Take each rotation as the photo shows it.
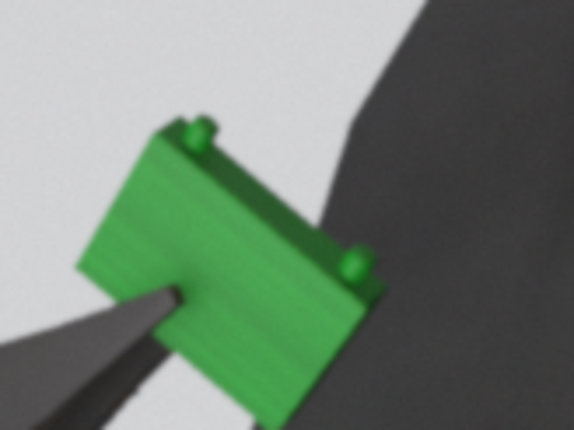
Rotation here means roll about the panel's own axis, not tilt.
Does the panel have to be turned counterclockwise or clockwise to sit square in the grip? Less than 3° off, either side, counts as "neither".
clockwise

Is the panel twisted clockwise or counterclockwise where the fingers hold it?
counterclockwise
